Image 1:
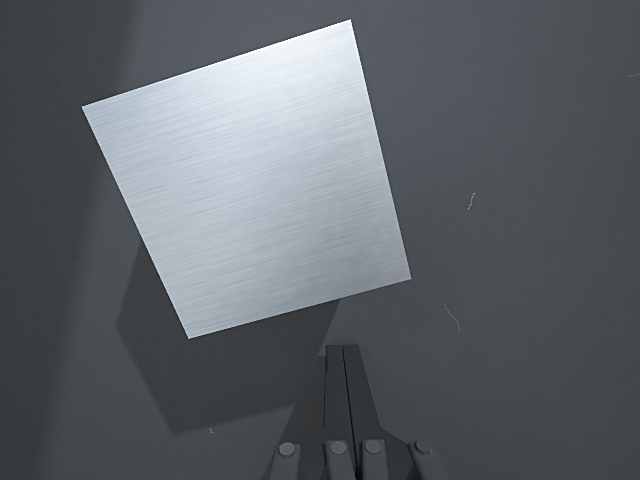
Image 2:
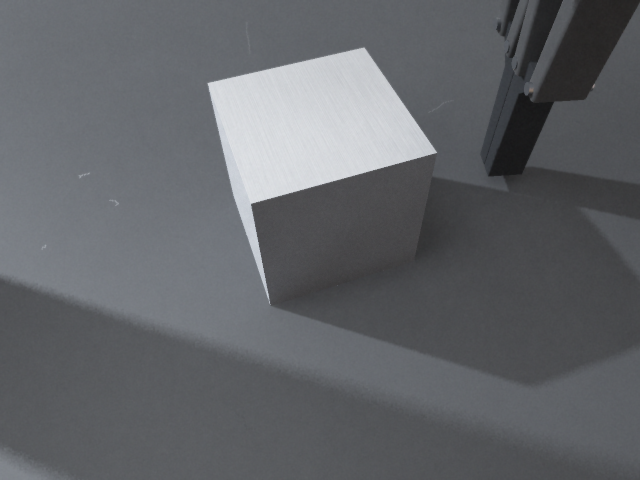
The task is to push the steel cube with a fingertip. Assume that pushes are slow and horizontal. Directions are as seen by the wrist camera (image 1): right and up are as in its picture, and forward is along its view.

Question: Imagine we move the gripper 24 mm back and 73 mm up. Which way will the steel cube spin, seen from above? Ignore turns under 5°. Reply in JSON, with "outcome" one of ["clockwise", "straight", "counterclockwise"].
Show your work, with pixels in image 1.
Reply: The push goes from [342, 359] to [346, 188].
In image 1, it goes mostly up.
The center of mass is at [272, 179]. Projected to the push's height, it's at [279, 169].
The push's line passes right of the center of mass.
Pushing up, right of the center of mass, turns it counterclockwise.
Answer: {"outcome": "counterclockwise"}
